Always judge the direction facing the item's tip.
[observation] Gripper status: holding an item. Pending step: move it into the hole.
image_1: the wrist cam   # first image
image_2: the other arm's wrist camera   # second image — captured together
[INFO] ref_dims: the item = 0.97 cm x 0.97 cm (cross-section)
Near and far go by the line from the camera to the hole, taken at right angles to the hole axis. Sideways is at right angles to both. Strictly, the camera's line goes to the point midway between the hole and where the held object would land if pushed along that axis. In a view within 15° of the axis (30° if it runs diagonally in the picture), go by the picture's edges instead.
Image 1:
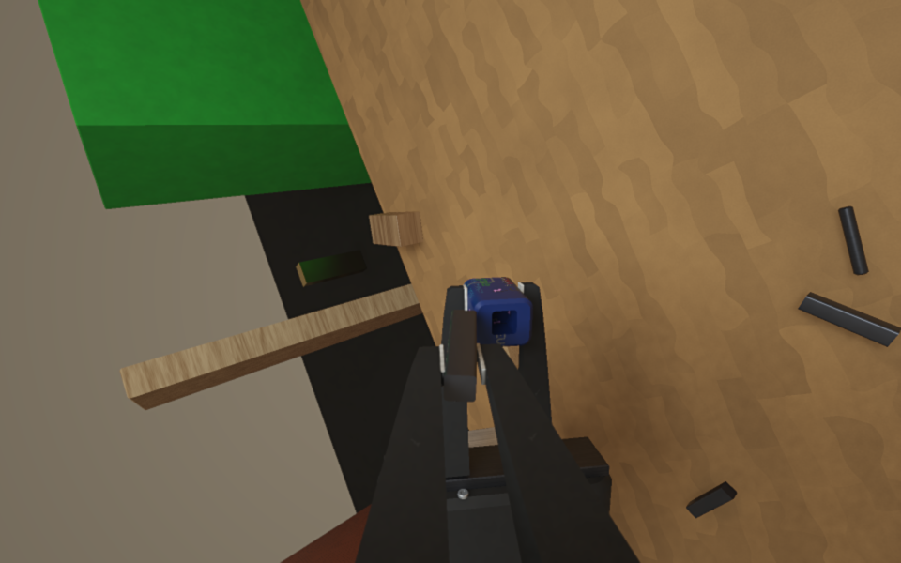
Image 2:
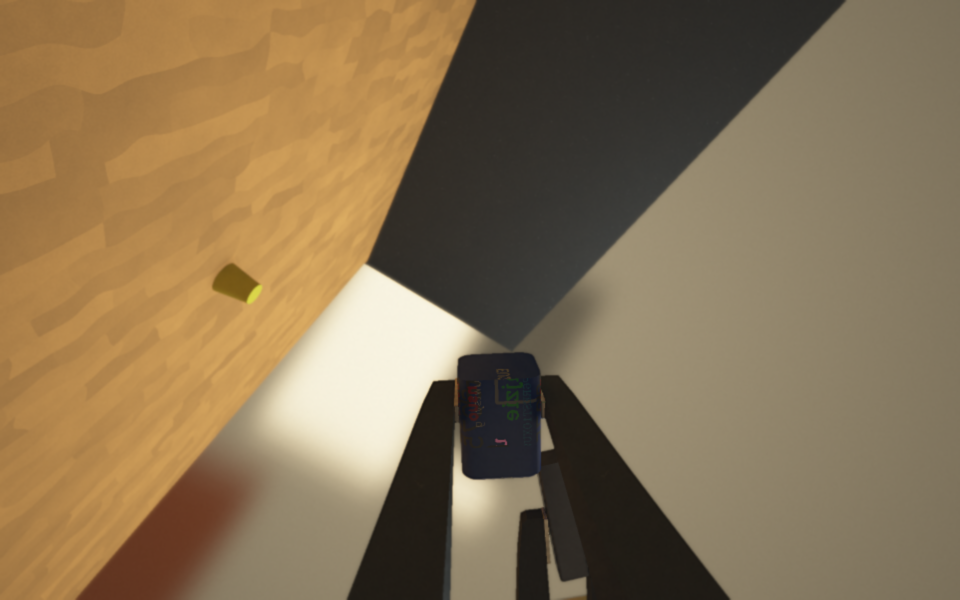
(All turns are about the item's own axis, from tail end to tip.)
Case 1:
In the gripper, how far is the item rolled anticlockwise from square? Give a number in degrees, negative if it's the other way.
2
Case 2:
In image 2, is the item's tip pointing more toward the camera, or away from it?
toward
